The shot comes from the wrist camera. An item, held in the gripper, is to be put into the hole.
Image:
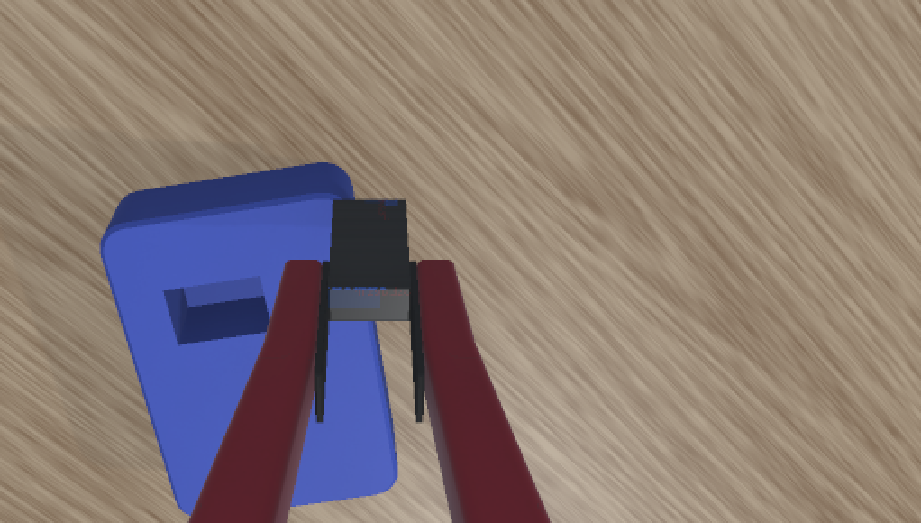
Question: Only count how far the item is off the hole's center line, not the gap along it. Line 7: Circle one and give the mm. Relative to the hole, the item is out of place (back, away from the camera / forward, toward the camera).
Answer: Forward, toward the camera, 28.2 mm
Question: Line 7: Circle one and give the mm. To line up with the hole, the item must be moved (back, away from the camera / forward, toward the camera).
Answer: Back, away from the camera, 28.2 mm
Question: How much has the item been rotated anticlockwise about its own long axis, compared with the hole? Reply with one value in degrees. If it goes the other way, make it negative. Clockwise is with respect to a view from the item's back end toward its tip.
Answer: -8.6
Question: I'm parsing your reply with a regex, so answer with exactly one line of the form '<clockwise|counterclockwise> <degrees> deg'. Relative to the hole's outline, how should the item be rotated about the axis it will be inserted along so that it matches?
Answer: counterclockwise 8.6 deg
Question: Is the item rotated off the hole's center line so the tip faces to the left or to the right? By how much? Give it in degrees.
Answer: right, 1.1 degrees
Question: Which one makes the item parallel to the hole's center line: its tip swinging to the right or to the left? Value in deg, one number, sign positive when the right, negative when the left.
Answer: -1.1
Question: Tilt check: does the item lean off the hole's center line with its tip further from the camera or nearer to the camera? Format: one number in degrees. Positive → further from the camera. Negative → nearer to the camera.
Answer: -6.6
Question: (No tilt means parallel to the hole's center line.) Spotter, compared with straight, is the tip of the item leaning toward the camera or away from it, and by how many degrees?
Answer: Toward the camera, 6.6°
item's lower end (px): (369, 214)
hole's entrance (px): (218, 311)
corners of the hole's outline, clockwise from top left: (163, 290), (259, 276), (272, 331), (178, 345)
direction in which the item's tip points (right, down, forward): [0.00, -0.56, 0.83]
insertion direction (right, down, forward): [-0.03, -0.46, 0.89]
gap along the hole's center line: 1.6 mm
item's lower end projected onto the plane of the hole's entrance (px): (369, 211)
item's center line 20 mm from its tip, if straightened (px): (372, 252)
